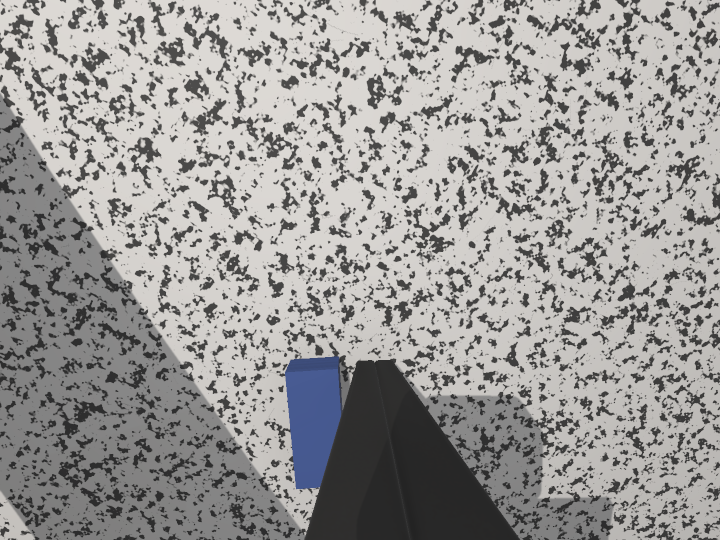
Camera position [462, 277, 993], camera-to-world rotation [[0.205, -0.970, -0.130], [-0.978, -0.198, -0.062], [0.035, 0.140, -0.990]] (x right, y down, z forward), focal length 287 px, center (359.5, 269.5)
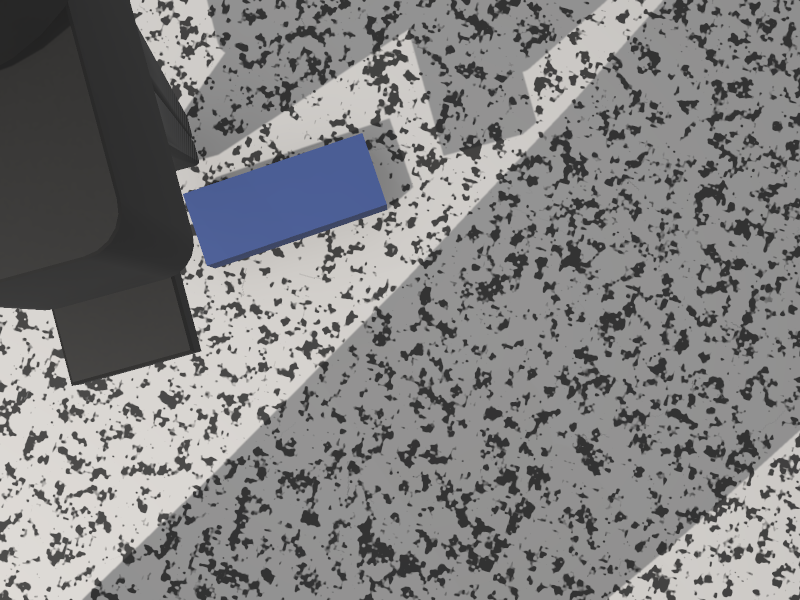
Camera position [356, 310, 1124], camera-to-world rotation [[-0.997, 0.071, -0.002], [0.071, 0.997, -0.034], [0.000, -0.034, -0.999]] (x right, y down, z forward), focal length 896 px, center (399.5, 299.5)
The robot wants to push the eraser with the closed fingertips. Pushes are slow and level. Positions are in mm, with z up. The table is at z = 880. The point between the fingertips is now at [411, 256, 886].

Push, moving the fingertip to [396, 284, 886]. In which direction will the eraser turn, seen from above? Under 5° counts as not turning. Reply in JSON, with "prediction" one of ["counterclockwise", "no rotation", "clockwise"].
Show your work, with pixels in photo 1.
The push goes from [374, 367] to [299, 389].
In photo 1, it goes mostly left.
The center of mass is at [317, 421].
The push's line passes above the center of mass.
Pushing left, above the center of mass, turns it counterclockwise.
Answer: {"prediction": "counterclockwise"}

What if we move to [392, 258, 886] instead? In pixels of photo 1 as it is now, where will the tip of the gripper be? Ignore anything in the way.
[360, 409]

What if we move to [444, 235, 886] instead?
[446, 298]

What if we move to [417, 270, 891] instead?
[343, 352]

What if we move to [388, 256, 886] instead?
[362, 420]
